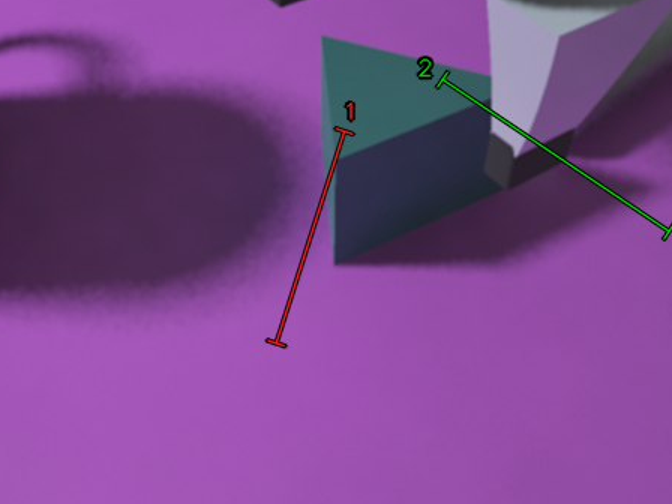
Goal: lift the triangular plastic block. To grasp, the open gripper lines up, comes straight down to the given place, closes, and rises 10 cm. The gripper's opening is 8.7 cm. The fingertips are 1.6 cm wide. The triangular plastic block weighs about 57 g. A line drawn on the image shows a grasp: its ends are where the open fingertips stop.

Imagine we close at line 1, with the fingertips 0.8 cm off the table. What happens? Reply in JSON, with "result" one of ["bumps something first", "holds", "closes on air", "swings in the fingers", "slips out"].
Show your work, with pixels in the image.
Open fingertips: (276, 343) and (344, 131)
Way in: a finger hits the triangular plastic block at (321, 43).
Answer: {"result": "bumps something first"}
